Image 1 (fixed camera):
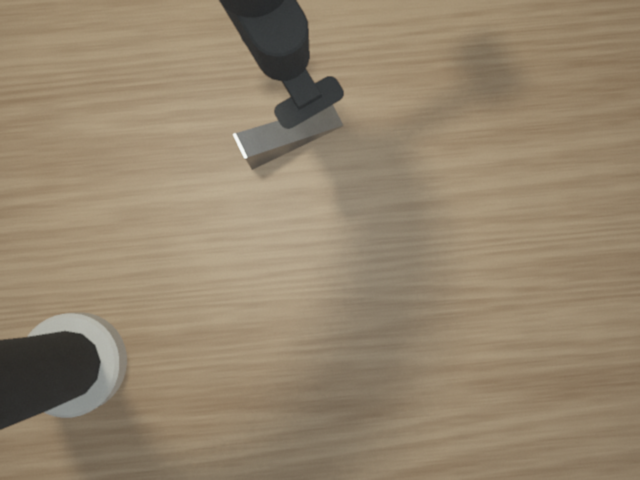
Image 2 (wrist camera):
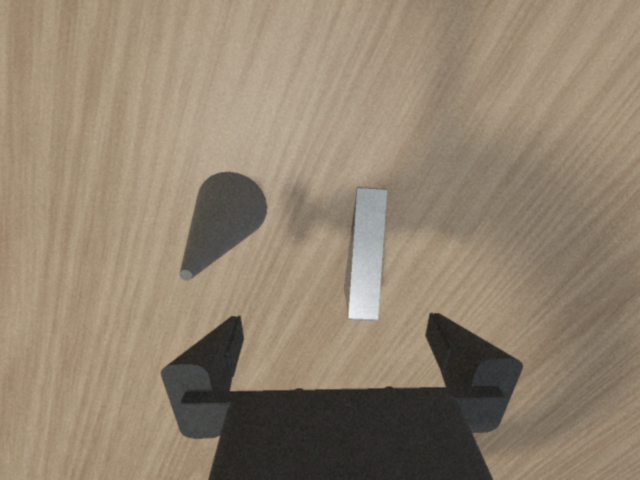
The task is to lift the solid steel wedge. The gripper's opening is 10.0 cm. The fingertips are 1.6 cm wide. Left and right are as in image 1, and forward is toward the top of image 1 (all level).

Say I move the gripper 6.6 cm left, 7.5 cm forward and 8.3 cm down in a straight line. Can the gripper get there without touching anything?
Yes.
